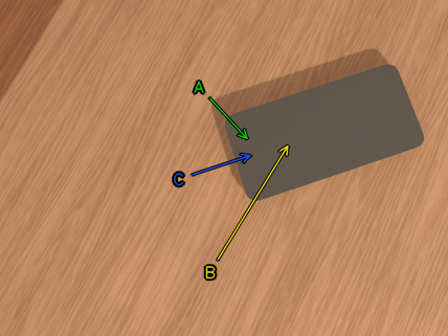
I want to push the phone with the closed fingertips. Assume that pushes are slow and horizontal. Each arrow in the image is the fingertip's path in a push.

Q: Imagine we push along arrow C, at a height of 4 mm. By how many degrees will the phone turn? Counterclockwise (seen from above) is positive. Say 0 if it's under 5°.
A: 0
